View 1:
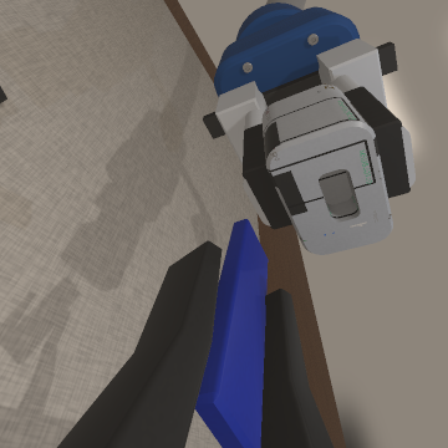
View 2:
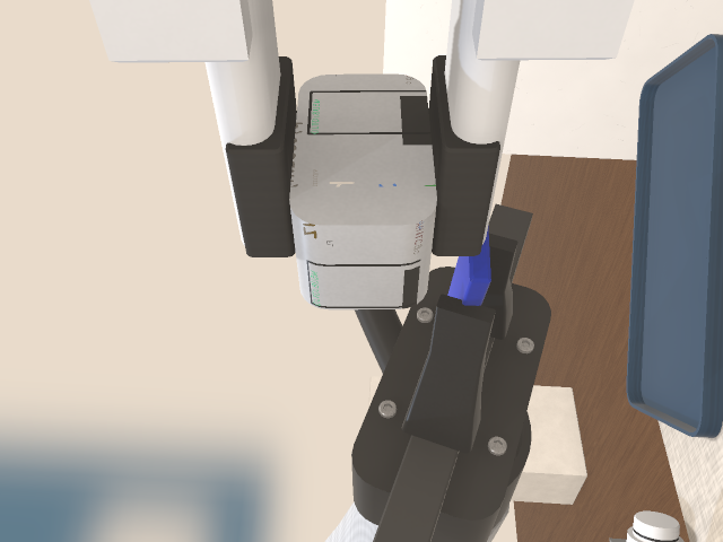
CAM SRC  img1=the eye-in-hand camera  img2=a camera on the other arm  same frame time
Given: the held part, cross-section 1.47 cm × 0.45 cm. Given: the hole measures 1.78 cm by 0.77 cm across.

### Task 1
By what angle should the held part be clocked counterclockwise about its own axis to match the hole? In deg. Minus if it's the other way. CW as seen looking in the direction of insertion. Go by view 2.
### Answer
-2
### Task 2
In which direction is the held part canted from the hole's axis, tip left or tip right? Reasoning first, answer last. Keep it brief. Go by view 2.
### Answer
Tip at (479, 250)
20 mm back along its center line: (467, 287)
If it were straight, that would be at (469, 305)
The difference has a component of 2.7 px left
At about 4.25 px/mm, that's 2.7 / 4.25 = 0.6 mm
Its tail end leans asin(0.6 / 20) = 2° that way, so its tip points right
Answer: Right
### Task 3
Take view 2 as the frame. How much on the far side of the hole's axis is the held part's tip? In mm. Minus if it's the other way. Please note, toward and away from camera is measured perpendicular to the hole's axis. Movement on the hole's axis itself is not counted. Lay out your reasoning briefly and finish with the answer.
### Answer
Tip at (479, 250), hole at (356, 229)
Gap along the axis ≈ 2.1 mm
Pushed straight in, it lands at (480, 243)
Its miss has a component of 4.5 px toward the camera
Scale that way ≈ 3.49 px/mm
Offset = 4.5 / 3.49 = 1.3 mm
Answer: -1.3
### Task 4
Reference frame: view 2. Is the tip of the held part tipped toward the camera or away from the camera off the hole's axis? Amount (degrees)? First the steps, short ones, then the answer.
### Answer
Tip at (479, 250)
20 mm back along its center line: (467, 287)
If it were straight, that would be at (469, 305)
The difference has a component of 16.5 px away from the camera
At about 3.35 px/mm, that's 16.5 / 3.35 = 4.9 mm
Its tail end leans asin(4.9 / 20) = 14° that way, so its tip points toward the camera
Answer: 14 deg toward
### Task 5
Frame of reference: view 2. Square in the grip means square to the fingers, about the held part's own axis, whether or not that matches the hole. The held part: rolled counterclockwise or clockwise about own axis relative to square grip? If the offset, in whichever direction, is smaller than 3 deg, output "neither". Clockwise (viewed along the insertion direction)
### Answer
Clockwise
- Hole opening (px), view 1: (340, 197)
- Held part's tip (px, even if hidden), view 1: (251, 240)
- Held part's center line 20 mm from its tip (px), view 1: (242, 301)
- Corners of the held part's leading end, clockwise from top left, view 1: (236, 222), (246, 219), (265, 257), (255, 260)
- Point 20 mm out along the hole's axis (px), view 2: (357, 285)
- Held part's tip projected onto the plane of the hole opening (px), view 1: (251, 234)
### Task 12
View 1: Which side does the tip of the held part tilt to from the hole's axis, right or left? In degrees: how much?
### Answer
2 deg right
